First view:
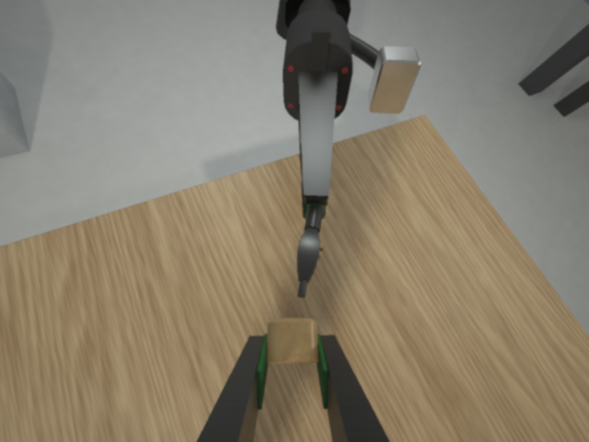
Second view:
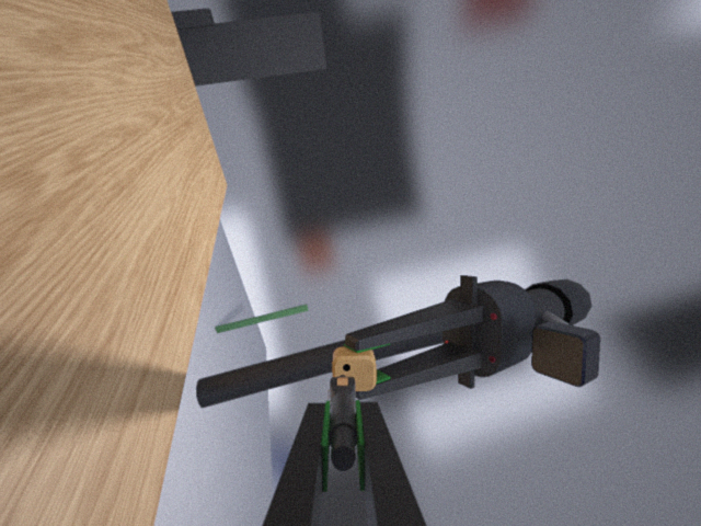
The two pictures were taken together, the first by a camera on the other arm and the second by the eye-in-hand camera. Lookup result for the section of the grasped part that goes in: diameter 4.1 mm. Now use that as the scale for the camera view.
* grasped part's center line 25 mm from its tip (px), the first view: (308, 252)
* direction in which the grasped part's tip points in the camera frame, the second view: [-0.02, 0.10, 0.99]
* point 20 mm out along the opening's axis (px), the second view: (347, 384)
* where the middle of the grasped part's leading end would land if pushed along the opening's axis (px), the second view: (342, 367)
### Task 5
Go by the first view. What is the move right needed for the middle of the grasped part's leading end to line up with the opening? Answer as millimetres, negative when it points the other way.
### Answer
0
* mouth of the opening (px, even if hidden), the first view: (301, 324)
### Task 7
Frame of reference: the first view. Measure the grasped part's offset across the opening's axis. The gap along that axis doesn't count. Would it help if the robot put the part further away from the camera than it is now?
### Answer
No
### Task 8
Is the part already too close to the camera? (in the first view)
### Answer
No
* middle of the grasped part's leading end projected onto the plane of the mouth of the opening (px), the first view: (301, 325)
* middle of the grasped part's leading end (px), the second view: (342, 378)
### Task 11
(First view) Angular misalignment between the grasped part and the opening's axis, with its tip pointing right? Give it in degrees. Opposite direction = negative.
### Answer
-10.7
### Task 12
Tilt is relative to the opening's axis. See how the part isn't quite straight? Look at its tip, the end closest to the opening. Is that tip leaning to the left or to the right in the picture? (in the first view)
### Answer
Left
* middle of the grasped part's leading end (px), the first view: (301, 296)
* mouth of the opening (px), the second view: (346, 367)
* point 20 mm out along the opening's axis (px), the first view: (300, 283)
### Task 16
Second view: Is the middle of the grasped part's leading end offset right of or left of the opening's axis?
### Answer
left
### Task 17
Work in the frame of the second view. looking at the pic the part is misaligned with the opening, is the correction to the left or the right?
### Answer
to the right
